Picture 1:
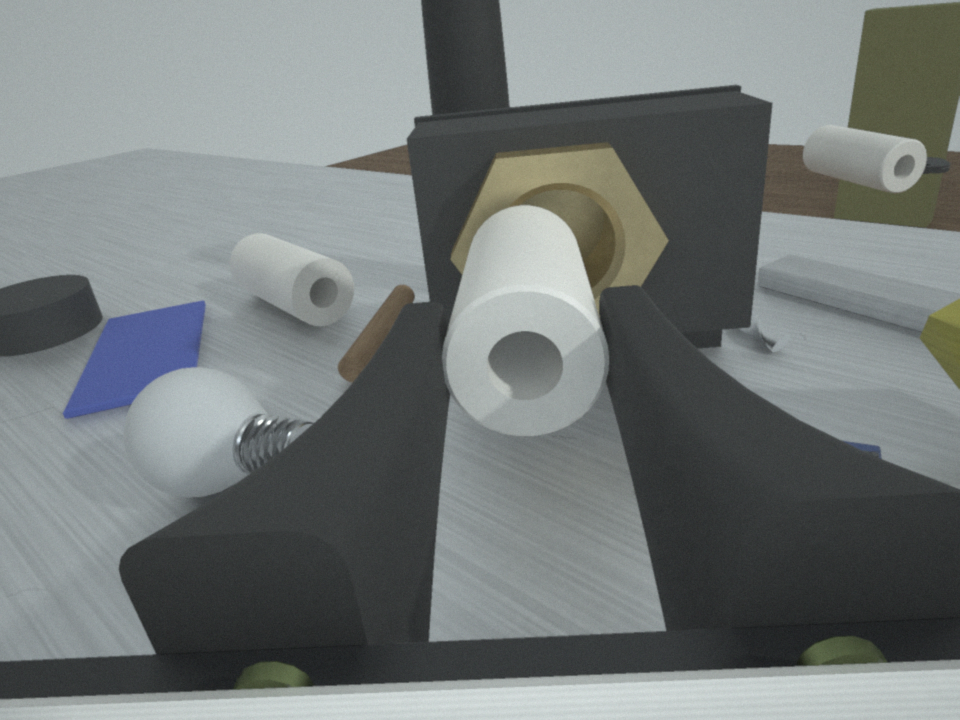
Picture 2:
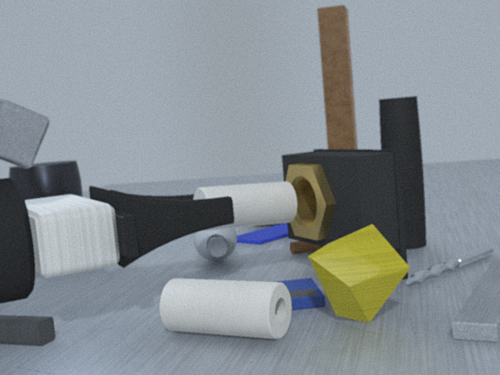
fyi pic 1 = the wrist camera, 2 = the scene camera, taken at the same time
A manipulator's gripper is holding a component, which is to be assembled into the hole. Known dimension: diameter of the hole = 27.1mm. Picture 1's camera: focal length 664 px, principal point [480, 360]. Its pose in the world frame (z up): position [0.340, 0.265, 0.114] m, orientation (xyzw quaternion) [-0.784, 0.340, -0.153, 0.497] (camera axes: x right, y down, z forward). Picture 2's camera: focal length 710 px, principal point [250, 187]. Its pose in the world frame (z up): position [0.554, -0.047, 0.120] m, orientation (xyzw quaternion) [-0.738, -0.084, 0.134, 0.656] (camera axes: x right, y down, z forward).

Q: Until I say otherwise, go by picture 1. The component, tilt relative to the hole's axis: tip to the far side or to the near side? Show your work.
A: If it were straight, the component would be seen about 19° from end-on
It's seen about 16° from end-on
Its tail end leans 19 - 16 = 3° to the near side, so its tip points to the far side
Final answer: far side
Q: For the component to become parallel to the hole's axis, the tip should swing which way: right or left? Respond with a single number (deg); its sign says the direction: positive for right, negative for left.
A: -1
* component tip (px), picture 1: [523, 261]
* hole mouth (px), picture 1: [558, 250]
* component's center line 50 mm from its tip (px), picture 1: [524, 349]
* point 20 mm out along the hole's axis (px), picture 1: [565, 280]
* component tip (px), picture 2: [286, 201]
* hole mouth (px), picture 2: [302, 201]
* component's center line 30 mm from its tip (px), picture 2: [242, 205]
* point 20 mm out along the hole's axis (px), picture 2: [273, 206]
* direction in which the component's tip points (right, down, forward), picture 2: [0.90, -0.07, 0.43]
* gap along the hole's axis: 6.1 mm
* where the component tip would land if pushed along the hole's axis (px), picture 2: [295, 200]
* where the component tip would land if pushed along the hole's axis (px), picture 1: [523, 252]
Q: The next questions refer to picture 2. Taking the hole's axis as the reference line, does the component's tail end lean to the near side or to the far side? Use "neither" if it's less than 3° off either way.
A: neither
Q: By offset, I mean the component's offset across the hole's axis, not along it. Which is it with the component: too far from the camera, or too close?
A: Too far from the camera, 8.1 mm.
